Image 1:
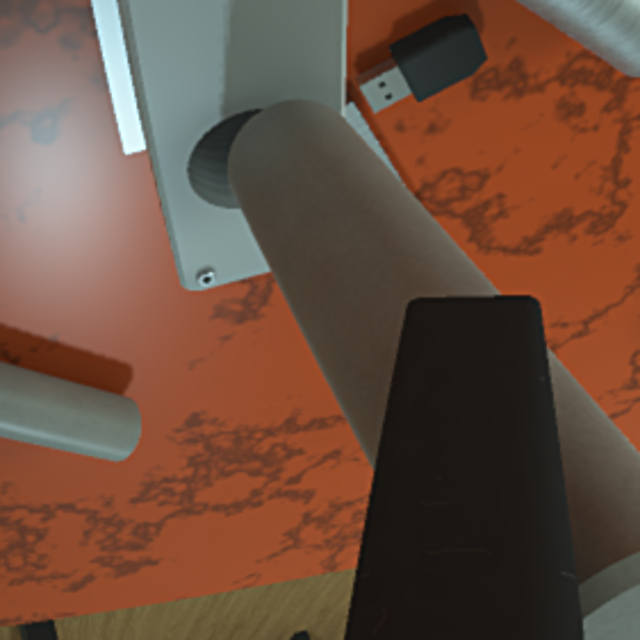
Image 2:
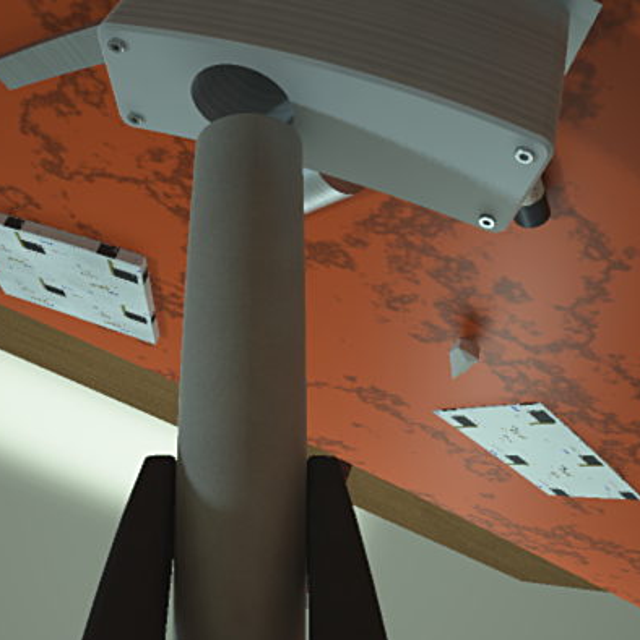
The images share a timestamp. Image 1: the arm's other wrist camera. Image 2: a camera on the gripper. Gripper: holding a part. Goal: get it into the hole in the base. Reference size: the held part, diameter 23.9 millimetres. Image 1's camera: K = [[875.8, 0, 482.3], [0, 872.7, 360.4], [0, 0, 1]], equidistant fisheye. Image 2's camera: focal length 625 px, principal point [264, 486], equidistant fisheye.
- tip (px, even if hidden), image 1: [290, 159]
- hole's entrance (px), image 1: [252, 160]
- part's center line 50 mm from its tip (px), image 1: [387, 302]
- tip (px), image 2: [249, 142]
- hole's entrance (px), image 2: [241, 104]
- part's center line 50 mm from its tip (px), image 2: [244, 341]
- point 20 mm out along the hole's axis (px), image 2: [207, 166]
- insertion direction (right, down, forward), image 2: [0.34, -0.93, 0.16]
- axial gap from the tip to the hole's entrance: 5.8 mm
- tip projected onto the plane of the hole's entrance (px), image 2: [258, 125]
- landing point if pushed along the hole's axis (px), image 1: [282, 138]
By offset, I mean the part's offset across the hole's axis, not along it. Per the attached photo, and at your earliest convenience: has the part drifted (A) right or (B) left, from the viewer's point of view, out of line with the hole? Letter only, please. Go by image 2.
A
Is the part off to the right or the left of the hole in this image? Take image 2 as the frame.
The right
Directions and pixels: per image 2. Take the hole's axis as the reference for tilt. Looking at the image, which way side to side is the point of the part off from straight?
Left
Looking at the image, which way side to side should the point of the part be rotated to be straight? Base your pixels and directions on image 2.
Right
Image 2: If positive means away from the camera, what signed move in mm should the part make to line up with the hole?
-4.2 mm
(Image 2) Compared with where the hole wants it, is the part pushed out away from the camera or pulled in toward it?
Pushed out
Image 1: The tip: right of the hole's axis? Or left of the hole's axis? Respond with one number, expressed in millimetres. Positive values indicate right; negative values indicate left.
6.6
